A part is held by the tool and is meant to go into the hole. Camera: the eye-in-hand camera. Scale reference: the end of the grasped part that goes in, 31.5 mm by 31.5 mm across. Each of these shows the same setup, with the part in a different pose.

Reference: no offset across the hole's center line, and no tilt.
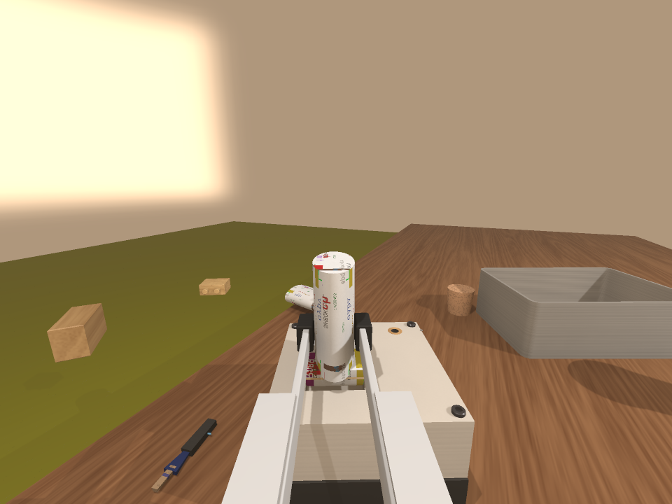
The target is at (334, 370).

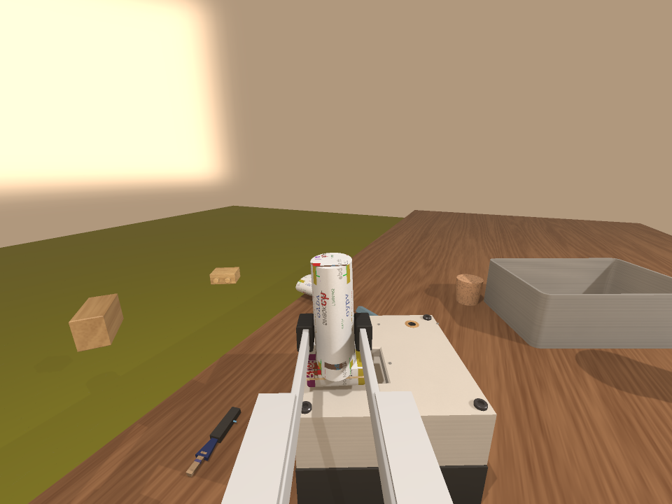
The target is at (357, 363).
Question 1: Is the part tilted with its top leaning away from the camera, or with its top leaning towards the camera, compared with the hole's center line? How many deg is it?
Away, 7°

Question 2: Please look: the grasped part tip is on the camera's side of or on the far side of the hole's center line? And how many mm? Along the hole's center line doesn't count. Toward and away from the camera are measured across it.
Camera's side, 9.2 mm

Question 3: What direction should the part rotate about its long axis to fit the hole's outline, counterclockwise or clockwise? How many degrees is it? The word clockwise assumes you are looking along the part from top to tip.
0°

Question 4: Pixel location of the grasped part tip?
(336, 370)

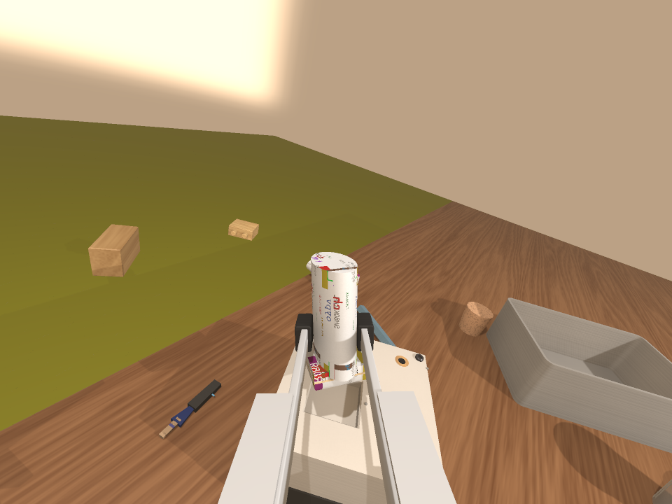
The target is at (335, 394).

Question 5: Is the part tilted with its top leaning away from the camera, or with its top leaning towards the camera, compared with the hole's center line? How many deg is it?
Away, 10°

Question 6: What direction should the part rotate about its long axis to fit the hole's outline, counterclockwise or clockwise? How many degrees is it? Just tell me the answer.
Clockwise, 25°

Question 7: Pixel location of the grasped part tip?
(334, 368)

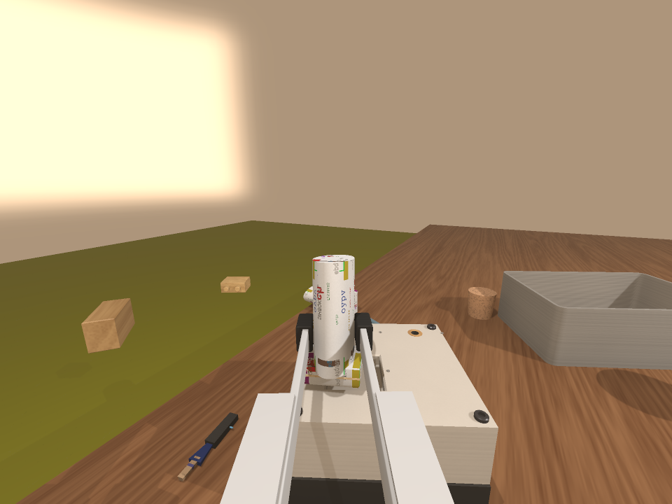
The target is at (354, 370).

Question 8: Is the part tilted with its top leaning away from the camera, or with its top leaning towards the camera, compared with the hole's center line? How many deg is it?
Away, 9°

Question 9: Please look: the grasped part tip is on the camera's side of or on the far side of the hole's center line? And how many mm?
Camera's side, 5.8 mm

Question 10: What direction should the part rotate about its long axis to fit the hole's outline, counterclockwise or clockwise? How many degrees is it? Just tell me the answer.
Counterclockwise, 6°

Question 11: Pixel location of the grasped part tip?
(334, 372)

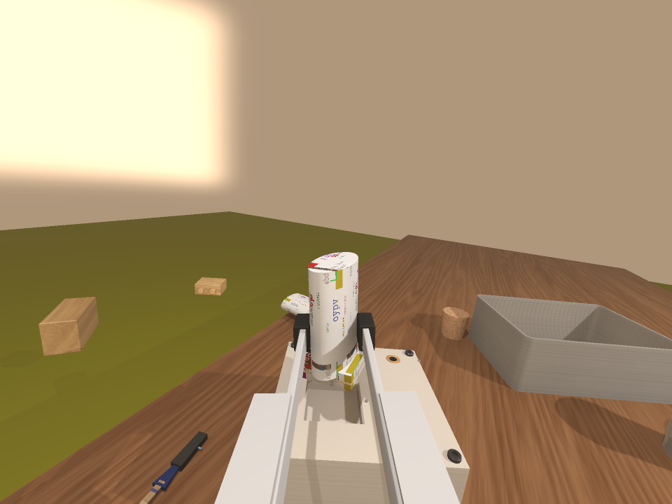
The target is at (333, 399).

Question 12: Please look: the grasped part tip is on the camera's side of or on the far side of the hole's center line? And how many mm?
Far side, 3.3 mm

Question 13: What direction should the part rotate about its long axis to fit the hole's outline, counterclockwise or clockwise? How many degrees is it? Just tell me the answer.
Counterclockwise, 24°

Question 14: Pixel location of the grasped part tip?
(335, 368)

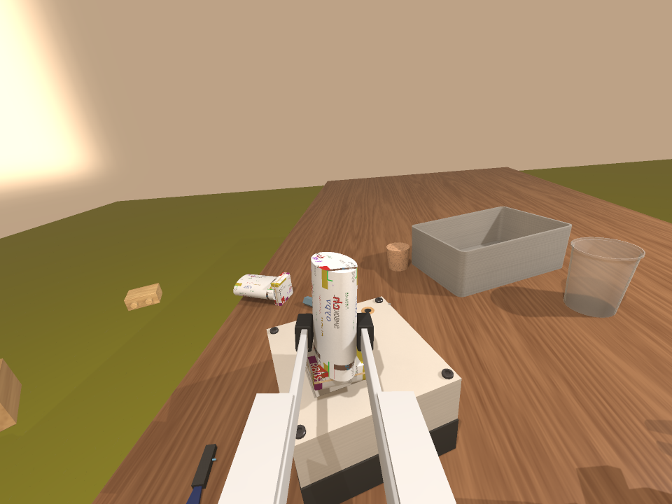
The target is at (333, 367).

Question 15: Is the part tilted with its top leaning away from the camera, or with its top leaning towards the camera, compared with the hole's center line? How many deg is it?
Away, 9°

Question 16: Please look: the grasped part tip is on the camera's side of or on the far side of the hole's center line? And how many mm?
Camera's side, 9.1 mm

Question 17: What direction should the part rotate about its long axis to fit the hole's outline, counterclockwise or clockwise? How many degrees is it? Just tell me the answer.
Counterclockwise, 2°

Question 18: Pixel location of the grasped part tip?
(334, 368)

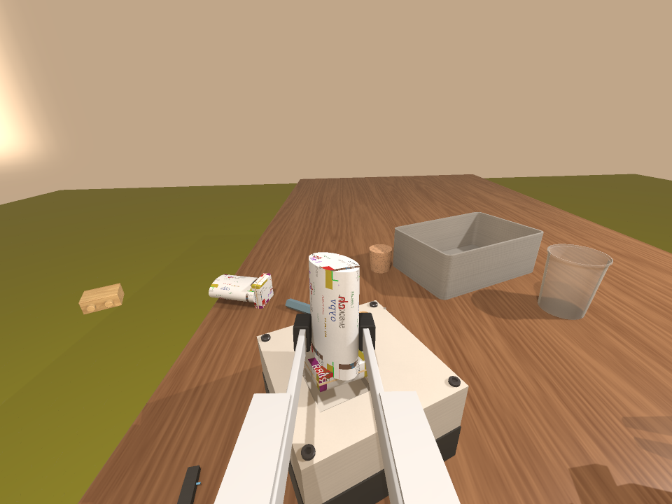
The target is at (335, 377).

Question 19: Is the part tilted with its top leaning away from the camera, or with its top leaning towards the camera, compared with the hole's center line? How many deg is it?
Away, 10°

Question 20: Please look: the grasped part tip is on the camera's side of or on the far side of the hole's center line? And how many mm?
Far side, 2.1 mm

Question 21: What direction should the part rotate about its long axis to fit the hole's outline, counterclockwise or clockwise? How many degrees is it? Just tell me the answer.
Clockwise, 1°

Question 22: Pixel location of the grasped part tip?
(333, 368)

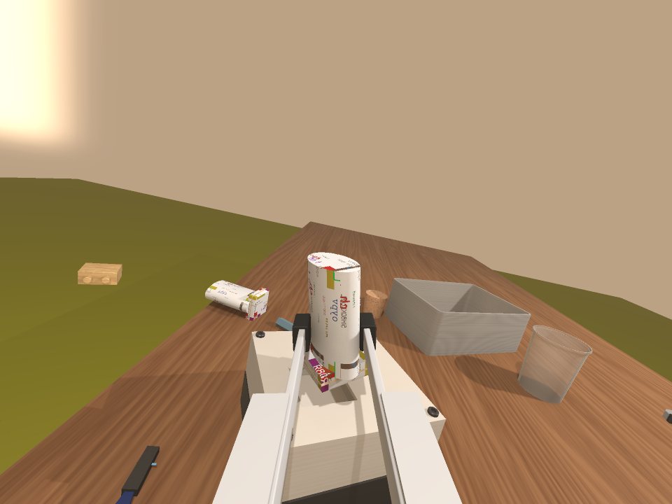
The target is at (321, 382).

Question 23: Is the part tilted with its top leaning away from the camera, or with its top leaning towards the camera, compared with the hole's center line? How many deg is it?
Towards, 2°

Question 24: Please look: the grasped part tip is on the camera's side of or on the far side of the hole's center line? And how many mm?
Camera's side, 1.9 mm

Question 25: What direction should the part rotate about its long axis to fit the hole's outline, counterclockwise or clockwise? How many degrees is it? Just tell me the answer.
Clockwise, 7°

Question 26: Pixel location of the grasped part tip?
(333, 368)
